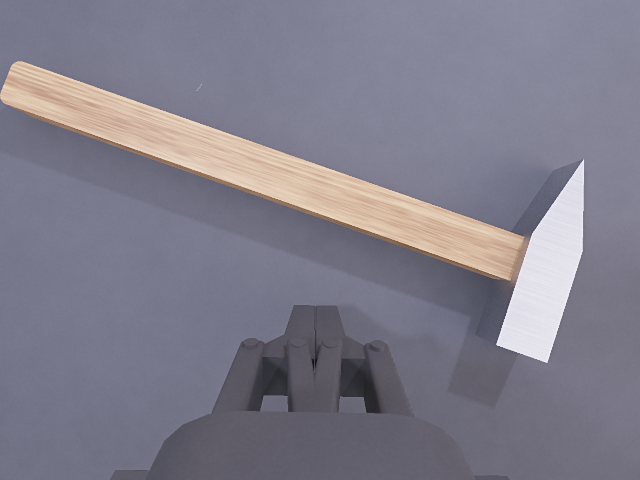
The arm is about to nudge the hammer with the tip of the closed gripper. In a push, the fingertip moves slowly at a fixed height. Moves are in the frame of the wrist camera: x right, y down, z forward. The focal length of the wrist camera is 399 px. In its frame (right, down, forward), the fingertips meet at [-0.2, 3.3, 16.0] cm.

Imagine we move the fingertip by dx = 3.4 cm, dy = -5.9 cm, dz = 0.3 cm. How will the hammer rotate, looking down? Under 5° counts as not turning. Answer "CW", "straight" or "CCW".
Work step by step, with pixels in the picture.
The push goes from [315, 321] to [399, 175].
In the picture, it goes mostly up.
The center of mass is at [490, 257].
The push's line passes left of the center of mass.
Pushing up, left of the center of mass, turns it clockwise.
Answer: CW

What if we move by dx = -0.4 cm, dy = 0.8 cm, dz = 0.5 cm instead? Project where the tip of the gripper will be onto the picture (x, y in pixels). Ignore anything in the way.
[305, 337]

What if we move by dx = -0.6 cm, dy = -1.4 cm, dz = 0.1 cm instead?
[299, 285]
